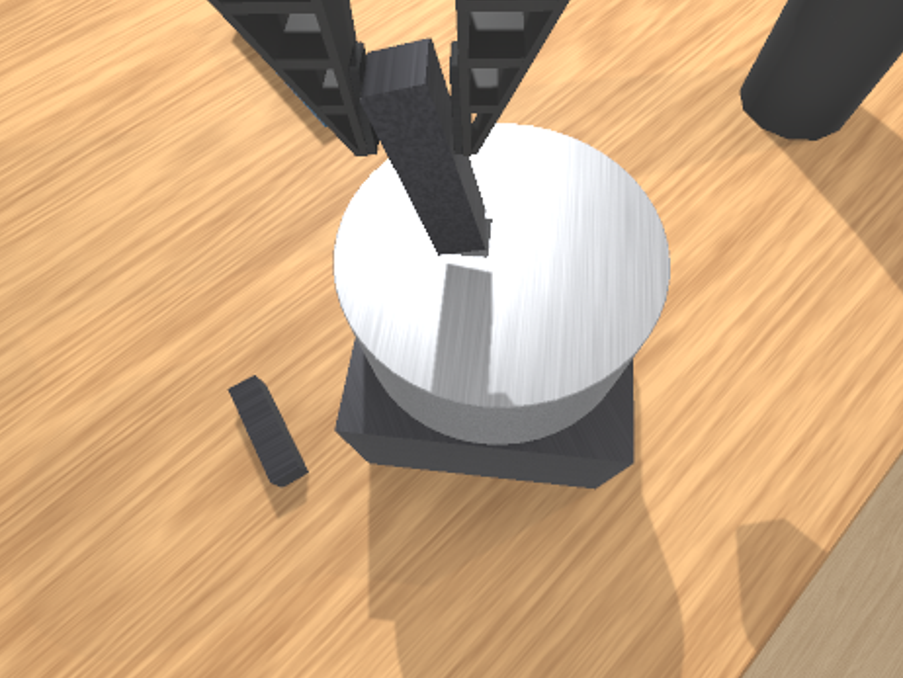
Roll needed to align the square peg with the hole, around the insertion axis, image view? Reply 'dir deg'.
cw 5.2

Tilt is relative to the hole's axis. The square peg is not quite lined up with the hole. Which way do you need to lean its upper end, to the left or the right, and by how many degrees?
To the right, 12.8°

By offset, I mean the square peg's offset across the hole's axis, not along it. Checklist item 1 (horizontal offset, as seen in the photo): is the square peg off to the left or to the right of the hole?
Left

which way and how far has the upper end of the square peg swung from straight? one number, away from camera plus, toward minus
+1.7°

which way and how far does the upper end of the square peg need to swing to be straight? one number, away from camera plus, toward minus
-1.7°

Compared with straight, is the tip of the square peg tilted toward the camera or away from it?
The tip is tilted 1.7° toward the camera.

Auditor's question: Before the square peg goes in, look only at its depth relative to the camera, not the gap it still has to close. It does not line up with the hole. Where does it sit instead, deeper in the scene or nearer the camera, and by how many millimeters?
Nearer the camera, 6.8 mm

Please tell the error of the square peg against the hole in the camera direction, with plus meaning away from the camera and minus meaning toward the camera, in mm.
-6.8 mm
